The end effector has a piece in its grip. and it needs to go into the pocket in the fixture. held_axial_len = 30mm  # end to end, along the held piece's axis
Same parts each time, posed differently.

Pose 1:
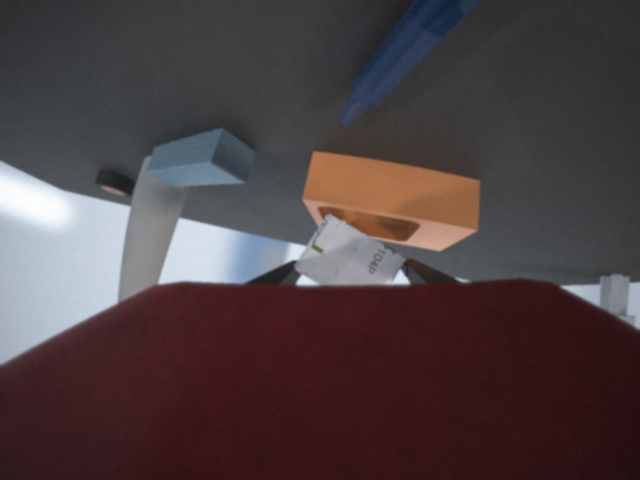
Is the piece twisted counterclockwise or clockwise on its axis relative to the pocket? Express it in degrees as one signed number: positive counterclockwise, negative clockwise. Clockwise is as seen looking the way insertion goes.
5
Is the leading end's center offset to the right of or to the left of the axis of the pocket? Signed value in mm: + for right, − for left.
2
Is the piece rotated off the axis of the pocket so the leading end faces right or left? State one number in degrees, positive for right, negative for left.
21
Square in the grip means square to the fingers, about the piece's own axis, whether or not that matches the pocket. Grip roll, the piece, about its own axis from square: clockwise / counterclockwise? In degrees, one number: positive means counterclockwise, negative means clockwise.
6
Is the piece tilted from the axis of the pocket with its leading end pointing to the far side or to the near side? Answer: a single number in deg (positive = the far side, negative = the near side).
-1
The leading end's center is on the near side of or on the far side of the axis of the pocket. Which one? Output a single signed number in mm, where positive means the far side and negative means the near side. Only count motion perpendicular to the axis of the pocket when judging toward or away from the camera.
4

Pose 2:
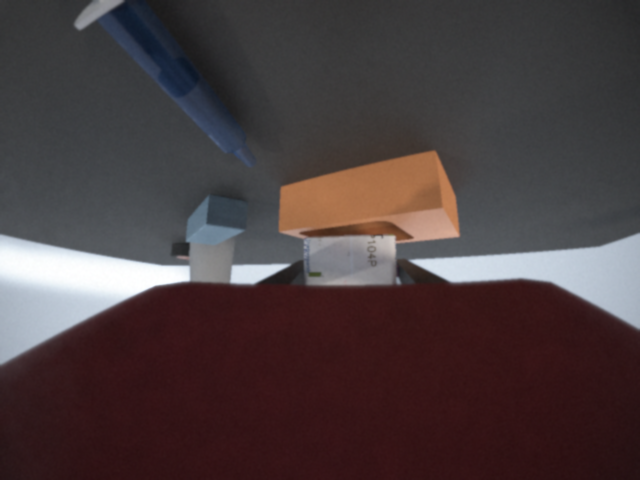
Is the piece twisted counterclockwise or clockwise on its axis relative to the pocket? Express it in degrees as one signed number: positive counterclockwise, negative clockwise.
-23
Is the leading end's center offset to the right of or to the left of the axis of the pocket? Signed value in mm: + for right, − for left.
-4
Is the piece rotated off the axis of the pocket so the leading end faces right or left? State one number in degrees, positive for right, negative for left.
0
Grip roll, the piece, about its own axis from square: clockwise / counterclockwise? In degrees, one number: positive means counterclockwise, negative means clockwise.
4
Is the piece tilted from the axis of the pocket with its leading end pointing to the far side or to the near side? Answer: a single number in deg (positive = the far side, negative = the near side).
-4

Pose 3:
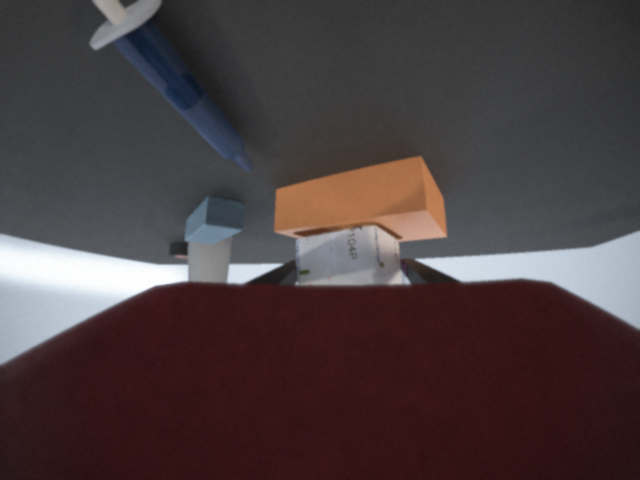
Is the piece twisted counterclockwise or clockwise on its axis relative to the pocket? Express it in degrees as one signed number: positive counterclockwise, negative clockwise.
-2
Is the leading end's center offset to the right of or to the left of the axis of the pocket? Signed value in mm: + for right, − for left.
-1
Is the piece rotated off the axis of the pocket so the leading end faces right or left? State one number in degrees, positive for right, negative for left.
-3
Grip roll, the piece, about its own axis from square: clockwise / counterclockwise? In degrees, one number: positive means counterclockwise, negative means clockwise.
24
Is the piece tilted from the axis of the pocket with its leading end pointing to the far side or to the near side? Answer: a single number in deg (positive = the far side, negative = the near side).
2

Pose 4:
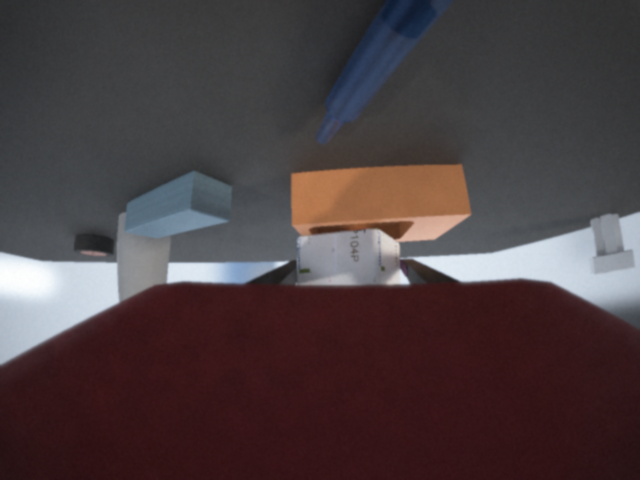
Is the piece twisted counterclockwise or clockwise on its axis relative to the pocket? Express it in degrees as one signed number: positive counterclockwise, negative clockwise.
22
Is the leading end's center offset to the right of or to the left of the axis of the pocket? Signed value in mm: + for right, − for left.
-5
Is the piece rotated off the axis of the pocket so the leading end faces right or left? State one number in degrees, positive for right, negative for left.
3
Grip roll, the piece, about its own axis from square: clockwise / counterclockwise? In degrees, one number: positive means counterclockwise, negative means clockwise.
22
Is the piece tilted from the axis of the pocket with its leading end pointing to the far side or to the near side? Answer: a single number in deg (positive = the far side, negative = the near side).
1

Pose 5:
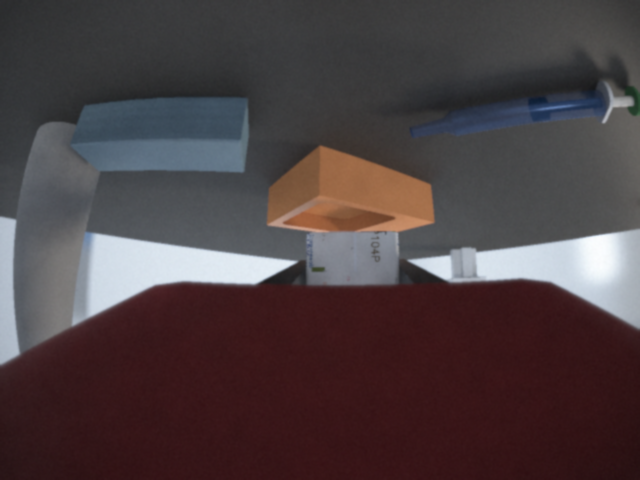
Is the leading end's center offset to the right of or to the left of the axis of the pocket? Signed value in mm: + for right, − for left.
8
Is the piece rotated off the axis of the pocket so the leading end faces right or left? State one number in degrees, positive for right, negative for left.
0
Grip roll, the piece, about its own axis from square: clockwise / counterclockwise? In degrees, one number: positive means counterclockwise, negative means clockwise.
0
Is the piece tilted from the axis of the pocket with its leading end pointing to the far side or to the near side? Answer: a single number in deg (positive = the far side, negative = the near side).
0
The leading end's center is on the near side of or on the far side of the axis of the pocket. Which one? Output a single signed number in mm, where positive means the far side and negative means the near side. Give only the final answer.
-2

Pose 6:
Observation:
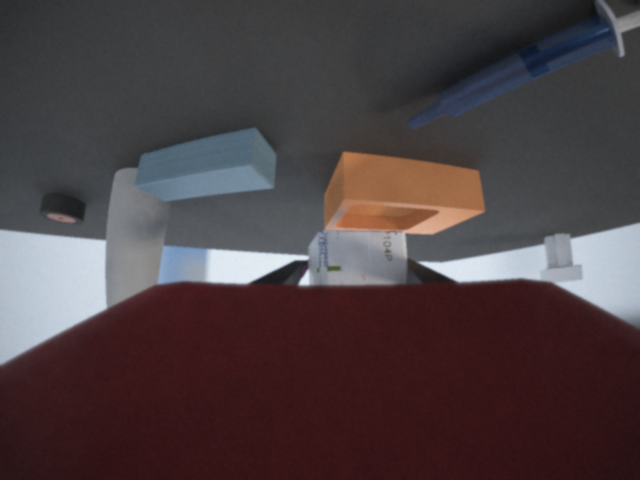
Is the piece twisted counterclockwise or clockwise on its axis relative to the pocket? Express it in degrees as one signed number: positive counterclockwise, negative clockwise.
-2
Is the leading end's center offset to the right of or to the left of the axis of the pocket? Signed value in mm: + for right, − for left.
-17
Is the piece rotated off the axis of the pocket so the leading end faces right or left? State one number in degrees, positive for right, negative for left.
-2
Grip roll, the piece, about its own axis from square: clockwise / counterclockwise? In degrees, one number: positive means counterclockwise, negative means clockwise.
-16
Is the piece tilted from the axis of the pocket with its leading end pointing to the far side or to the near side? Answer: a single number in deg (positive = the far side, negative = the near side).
0
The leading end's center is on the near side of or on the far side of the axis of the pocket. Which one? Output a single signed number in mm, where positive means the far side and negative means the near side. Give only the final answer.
-6

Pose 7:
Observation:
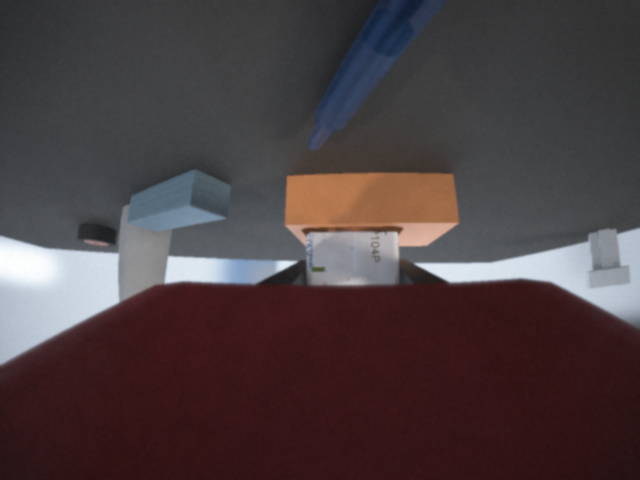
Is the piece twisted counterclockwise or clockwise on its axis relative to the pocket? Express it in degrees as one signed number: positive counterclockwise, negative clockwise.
0
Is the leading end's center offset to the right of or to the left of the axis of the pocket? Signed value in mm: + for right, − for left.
0
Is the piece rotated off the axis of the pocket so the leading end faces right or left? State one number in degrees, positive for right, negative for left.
0
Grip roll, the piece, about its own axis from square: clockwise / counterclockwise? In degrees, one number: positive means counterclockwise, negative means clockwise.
0
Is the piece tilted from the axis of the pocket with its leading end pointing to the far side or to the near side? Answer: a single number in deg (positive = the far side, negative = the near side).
0

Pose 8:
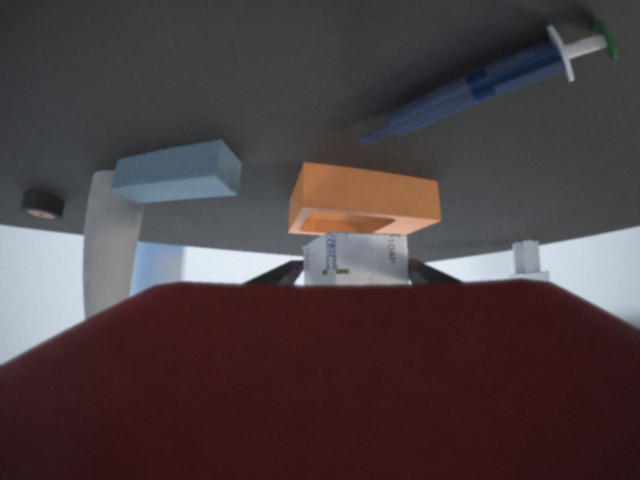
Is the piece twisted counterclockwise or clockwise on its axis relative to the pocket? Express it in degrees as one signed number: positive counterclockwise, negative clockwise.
-7
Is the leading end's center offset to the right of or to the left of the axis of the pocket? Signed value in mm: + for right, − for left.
4
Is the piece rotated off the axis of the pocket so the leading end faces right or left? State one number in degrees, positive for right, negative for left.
-3
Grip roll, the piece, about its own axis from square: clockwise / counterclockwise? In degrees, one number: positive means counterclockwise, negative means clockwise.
-26
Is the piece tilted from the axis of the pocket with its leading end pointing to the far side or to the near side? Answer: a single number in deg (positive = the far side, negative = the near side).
-1
